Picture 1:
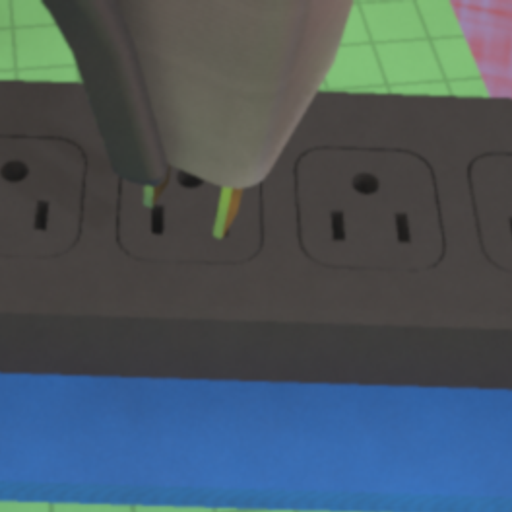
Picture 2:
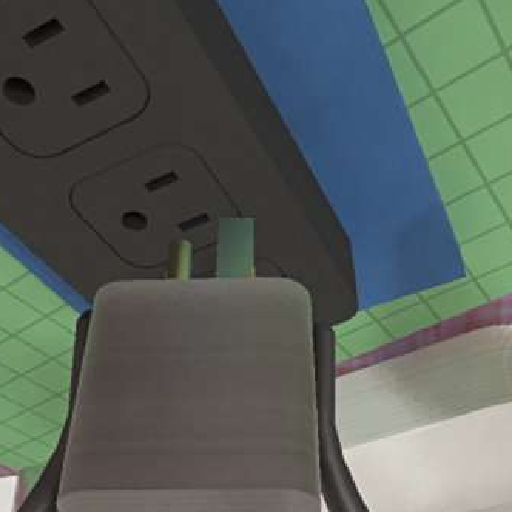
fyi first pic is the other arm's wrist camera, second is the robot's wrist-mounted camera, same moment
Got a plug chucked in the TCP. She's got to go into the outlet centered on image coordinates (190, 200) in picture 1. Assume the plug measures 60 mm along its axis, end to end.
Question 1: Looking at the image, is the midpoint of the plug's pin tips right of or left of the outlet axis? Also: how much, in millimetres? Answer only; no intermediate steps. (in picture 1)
2.2 mm right
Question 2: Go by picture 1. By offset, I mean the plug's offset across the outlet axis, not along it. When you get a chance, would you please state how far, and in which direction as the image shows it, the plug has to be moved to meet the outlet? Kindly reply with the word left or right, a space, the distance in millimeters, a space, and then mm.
left 2.2 mm
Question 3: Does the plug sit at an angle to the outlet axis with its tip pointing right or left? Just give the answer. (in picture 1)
Left
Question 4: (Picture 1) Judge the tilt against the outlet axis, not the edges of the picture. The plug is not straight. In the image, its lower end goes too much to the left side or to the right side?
left
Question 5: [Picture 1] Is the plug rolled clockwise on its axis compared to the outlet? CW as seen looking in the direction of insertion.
Yes
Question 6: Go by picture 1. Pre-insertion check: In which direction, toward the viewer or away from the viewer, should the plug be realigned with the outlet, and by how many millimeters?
Away from the viewer, 14.2 mm
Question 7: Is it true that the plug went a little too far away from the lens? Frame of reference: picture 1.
No
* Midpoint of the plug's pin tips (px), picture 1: (203, 189)
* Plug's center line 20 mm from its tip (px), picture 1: (220, 87)
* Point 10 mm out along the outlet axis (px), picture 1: (193, 160)
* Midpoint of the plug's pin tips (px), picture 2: (211, 246)
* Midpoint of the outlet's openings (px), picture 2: (157, 211)
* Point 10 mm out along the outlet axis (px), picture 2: (154, 246)
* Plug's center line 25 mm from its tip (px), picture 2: (205, 349)
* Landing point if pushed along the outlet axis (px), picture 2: (212, 182)
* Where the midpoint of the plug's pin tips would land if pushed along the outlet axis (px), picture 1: (196, 258)
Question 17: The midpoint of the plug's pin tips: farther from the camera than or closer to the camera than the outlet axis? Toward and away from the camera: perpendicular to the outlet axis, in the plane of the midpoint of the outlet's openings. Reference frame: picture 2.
Closer
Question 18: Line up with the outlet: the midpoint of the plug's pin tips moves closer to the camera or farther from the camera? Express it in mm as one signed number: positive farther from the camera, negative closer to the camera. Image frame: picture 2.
9.1
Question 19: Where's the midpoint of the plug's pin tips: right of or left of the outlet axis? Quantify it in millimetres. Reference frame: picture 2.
11.1 mm right
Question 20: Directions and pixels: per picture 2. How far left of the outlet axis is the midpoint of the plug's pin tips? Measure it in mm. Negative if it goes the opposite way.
-11.1
